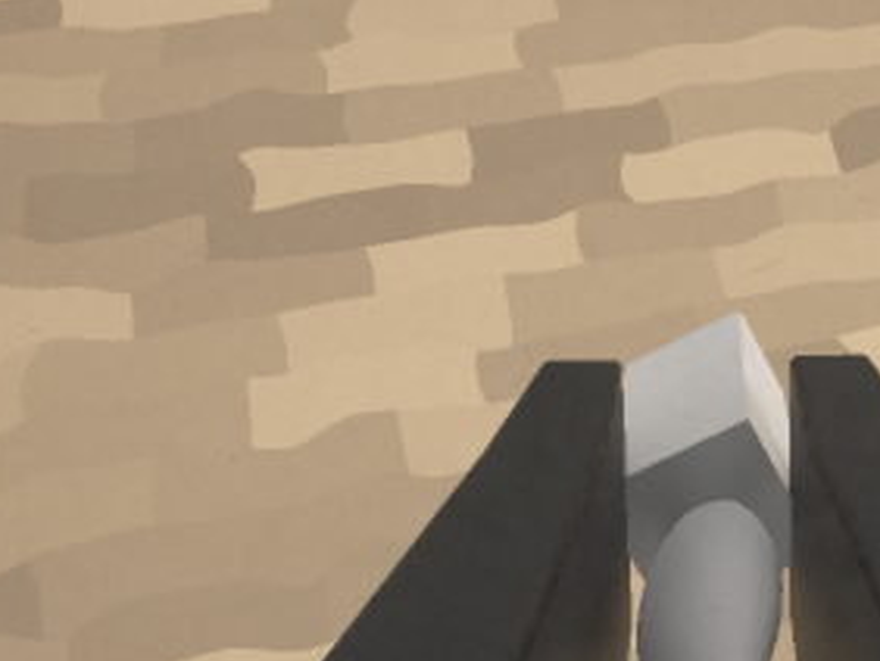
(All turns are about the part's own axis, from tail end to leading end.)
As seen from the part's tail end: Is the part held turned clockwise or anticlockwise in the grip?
Anticlockwise
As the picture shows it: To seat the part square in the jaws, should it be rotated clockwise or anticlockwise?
Clockwise
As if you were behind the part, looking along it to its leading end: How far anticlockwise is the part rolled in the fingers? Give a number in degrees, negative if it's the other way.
26
